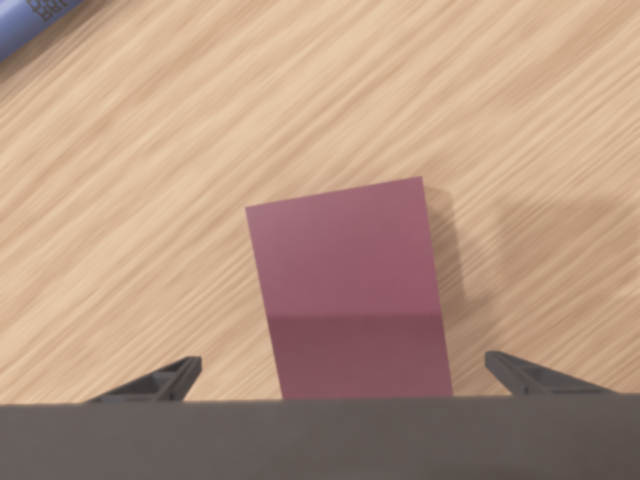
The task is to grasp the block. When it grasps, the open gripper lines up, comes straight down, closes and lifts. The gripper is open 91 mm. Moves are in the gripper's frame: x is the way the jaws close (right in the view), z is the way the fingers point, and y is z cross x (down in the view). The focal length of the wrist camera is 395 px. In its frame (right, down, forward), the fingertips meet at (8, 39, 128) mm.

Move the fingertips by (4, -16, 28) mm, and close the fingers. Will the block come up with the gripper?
Yes.

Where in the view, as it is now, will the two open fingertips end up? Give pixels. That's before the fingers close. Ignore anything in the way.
(231, 292) and (465, 289)
